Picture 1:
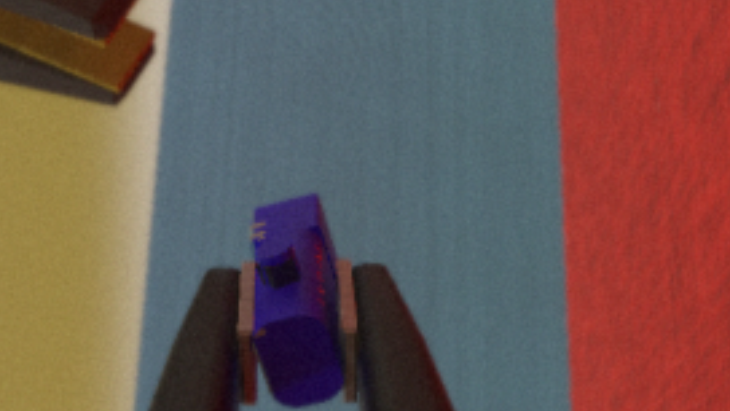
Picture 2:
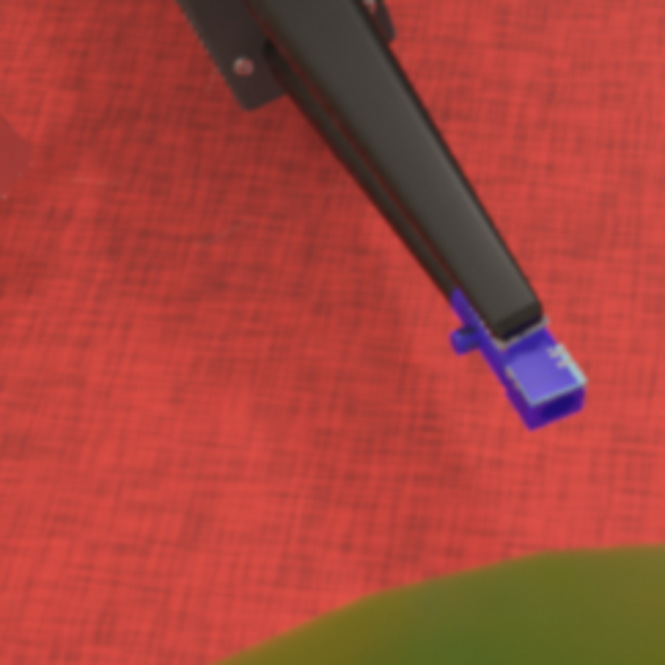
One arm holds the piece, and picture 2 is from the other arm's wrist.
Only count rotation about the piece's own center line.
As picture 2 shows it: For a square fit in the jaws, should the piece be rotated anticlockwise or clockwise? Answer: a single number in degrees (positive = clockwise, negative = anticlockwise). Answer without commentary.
-15
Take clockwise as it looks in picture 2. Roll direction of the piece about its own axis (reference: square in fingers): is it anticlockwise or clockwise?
Clockwise
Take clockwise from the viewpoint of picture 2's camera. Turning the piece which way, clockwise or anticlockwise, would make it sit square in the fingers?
Anticlockwise
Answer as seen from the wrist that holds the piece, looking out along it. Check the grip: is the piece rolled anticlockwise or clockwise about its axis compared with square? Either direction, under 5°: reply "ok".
Anticlockwise
